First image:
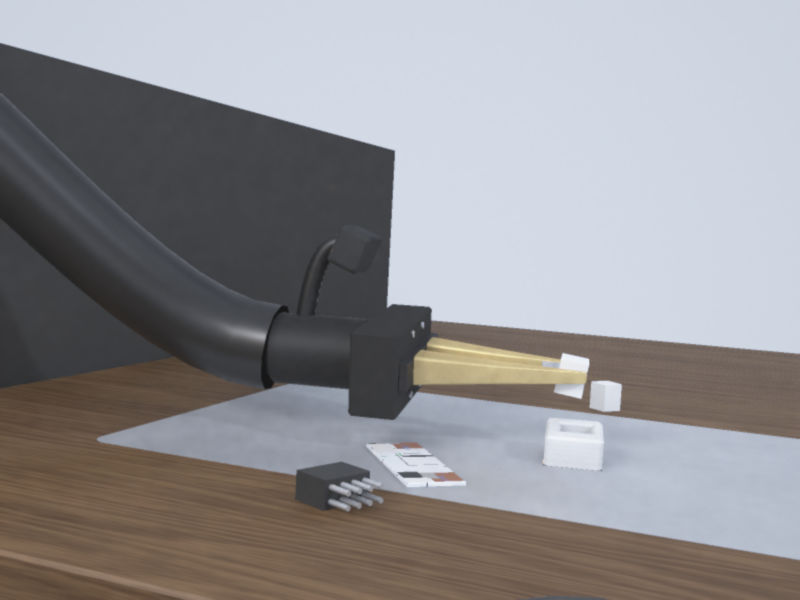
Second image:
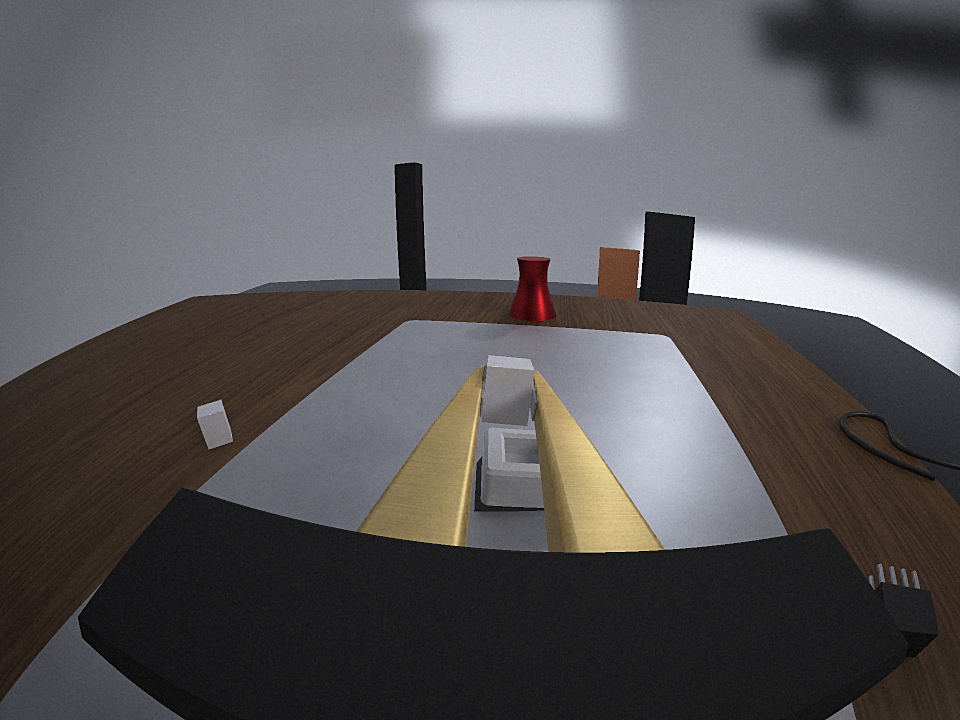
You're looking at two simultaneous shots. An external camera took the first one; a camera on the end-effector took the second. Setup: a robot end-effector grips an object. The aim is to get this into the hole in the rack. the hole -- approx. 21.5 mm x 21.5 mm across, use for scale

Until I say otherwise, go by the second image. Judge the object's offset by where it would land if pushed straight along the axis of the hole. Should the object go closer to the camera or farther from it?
Farther
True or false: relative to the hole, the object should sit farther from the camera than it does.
True
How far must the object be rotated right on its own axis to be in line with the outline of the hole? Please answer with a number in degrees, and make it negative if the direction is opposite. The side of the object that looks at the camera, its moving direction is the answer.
2
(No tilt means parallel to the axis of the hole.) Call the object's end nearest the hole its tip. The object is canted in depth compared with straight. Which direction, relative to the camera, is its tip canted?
Toward the camera
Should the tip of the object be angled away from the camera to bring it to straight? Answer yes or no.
yes
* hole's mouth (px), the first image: (576, 427)
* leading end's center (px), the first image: (568, 392)
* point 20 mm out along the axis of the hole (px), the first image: (578, 399)
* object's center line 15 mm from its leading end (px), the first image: (572, 371)
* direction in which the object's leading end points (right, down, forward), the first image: [-0.17, 0.96, 0.20]
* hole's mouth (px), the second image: (527, 447)
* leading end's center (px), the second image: (504, 415)
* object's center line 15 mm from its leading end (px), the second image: (507, 383)
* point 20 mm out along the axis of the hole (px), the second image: (532, 412)
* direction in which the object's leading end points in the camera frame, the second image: [-0.09, 0.96, 0.25]
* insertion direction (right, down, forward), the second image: [-0.08, 0.92, 0.39]
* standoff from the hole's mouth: 21 mm
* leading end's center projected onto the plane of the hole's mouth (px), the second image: (499, 454)
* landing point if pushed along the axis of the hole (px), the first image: (566, 421)
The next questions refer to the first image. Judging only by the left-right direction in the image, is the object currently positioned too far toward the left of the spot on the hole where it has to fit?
Yes
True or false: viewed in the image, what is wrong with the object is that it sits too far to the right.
False
